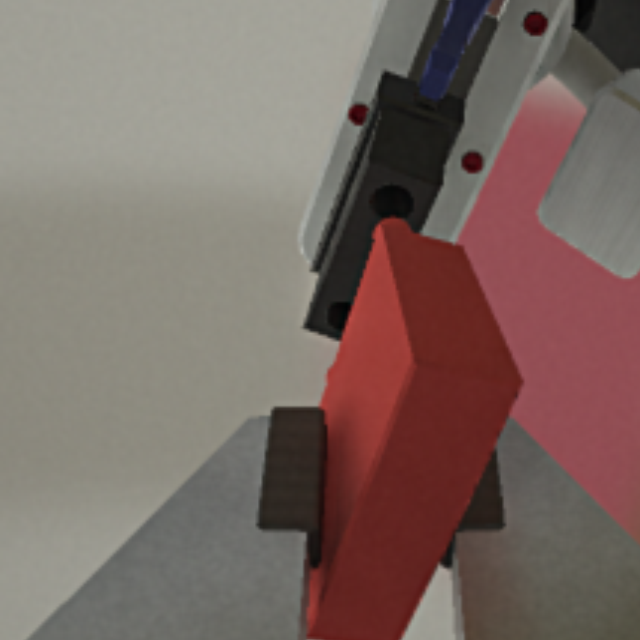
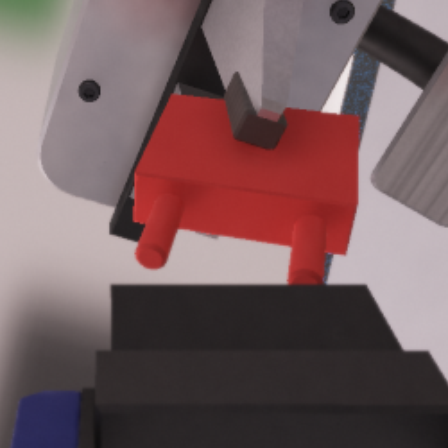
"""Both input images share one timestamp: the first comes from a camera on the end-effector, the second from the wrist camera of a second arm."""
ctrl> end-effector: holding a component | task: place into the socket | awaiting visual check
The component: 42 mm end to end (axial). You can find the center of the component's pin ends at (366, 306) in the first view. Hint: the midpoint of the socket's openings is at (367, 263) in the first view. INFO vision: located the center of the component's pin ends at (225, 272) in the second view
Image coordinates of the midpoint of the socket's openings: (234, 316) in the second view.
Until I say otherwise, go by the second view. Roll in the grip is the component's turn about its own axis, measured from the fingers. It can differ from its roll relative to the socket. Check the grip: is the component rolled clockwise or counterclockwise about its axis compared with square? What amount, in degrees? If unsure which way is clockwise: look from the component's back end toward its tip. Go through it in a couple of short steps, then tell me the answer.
Across its tip, its midline runs from (134, 256) to (322, 288)
Square in the fingers, that would run from (139, 234) to (312, 309)
So it's rolled about 18° clockwise
Answer: clockwise, 18 deg

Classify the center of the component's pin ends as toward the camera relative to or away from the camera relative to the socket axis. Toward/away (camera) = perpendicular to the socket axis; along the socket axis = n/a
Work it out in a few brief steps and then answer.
The second view: tip at (225, 272), socket at (234, 316)
The first view: tip at (366, 306), socket at (367, 263)
Let g be the gap along the axis, d the offset away from the second view's camera, and s the offset to the right in the second view
s ≈ 0.3 mm
In the second view it looks 5.9 mm out along the axis: 0.58 g - 0.81 d = 5.9
In the first view it looks 1.2 mm across the axis (right is positive): -0.92 d + 0.4 s = 1.2
Solving: g = 8.5 mm, d = -1.2 mm
Answer: toward

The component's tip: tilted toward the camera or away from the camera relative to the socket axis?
away

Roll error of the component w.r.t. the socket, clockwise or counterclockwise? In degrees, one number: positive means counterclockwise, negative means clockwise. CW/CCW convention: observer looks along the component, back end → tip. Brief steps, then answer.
Across its tip, its midline runs from (134, 256) to (322, 288)
Matched to the socket, that would run from (134, 258) to (322, 287)
So it's rolled about 1° counterclockwise
Answer: +1

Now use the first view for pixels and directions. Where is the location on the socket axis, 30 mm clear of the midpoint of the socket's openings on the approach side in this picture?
(327, 427)

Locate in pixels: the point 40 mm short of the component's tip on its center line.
(401, 514)

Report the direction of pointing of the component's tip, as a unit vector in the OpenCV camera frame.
[-0.09, -0.31, 0.95]

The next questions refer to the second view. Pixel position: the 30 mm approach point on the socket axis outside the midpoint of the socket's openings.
(206, 207)

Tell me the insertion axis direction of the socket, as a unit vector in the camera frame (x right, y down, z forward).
[-0.02, 0.46, -0.89]

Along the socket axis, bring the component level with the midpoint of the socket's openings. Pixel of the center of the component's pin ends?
(235, 307)

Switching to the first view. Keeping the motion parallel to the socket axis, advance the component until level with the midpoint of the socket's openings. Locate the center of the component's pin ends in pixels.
(375, 266)
